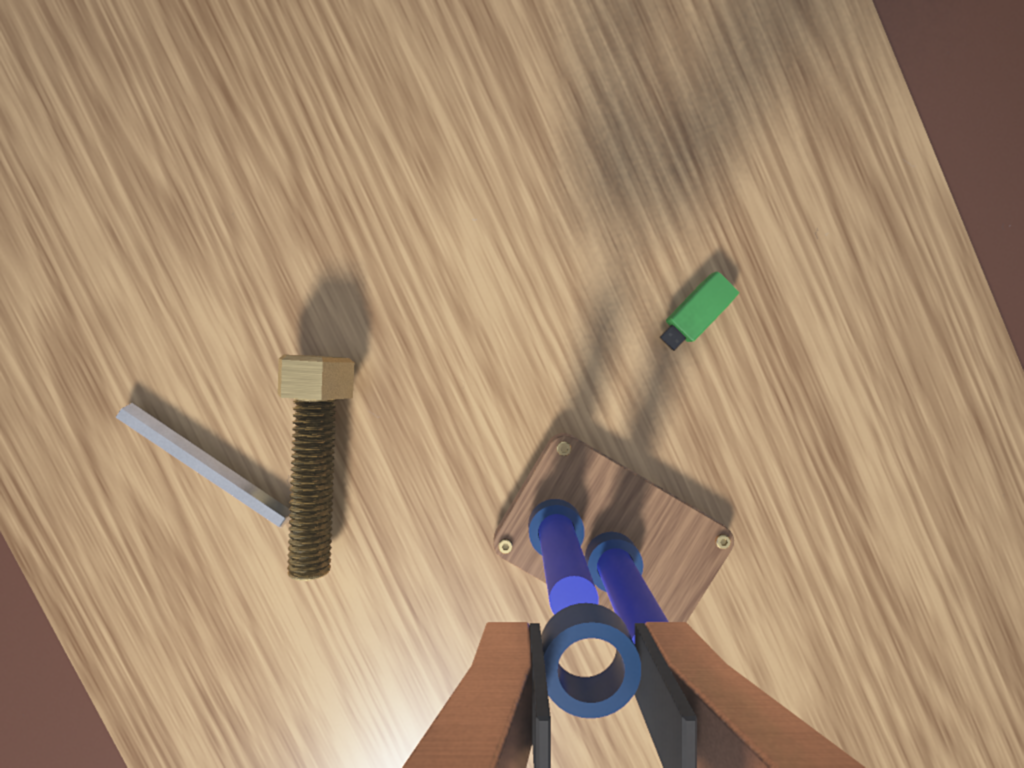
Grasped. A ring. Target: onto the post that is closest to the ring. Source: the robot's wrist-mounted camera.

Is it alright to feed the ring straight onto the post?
Yes. It's lined up and straight, so push it straight on.
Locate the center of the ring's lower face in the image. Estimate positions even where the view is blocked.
(585, 646)
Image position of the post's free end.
(573, 600)
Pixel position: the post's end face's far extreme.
(579, 623)
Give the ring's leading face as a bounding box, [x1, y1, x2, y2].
[539, 602, 631, 690]
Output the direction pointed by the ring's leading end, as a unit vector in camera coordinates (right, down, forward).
[0.00, -0.06, 1.00]
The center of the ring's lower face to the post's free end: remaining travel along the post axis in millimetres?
21.7 mm
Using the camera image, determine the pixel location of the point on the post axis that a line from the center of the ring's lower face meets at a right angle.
(586, 647)
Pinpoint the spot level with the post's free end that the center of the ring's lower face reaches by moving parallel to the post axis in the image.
(573, 599)
